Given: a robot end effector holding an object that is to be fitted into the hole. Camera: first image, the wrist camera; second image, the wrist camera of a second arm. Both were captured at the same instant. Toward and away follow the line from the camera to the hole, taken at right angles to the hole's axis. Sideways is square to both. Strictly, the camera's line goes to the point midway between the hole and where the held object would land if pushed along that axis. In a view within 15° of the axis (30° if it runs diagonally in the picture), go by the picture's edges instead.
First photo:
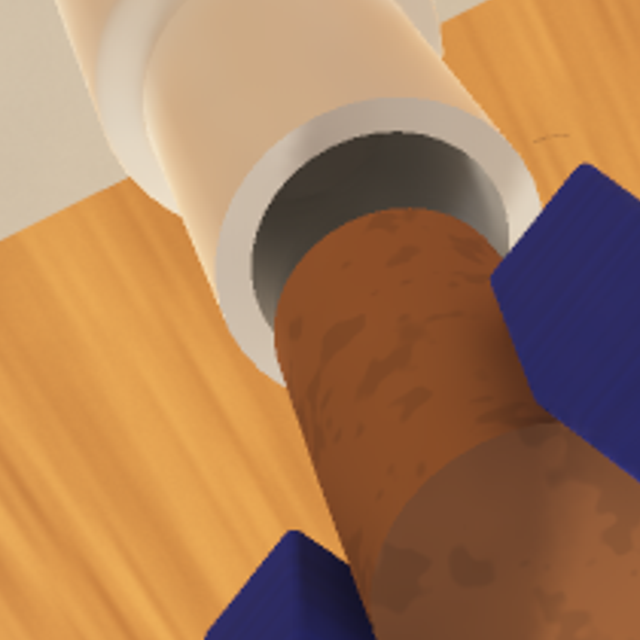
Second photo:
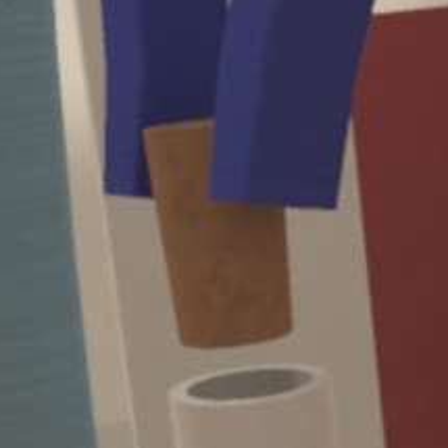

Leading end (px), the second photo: (236, 335)
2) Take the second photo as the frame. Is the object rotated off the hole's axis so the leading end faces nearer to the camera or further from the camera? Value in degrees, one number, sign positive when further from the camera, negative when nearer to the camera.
0.0
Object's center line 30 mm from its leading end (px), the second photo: (212, 133)
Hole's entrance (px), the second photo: (249, 383)
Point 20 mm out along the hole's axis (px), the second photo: (233, 252)
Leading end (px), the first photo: (394, 321)
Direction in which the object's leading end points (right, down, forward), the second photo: [0.10, 0.97, 0.22]
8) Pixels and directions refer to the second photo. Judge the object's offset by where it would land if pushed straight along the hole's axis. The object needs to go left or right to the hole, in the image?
Right
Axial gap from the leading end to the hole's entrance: 7.3 mm
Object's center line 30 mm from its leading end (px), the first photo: (532, 561)
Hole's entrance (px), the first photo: (381, 255)
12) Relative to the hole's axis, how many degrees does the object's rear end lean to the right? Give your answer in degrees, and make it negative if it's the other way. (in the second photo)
0.0
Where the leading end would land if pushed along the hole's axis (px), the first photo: (368, 275)
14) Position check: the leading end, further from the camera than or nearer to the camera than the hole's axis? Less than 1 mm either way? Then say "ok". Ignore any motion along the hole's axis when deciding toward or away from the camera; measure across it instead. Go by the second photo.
Further
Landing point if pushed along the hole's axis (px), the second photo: (242, 382)
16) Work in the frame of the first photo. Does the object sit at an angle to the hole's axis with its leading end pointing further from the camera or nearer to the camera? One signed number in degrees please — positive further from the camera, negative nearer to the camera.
0.0
